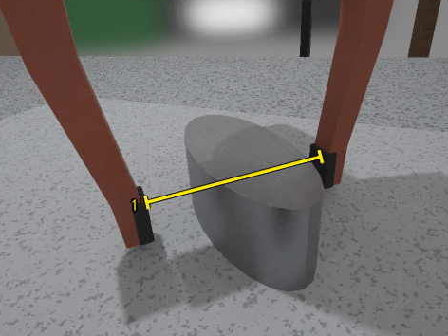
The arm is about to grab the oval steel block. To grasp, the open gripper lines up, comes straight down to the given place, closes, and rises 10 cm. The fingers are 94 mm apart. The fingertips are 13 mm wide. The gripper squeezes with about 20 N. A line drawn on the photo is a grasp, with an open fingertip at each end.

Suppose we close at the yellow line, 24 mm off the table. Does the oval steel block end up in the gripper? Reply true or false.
true
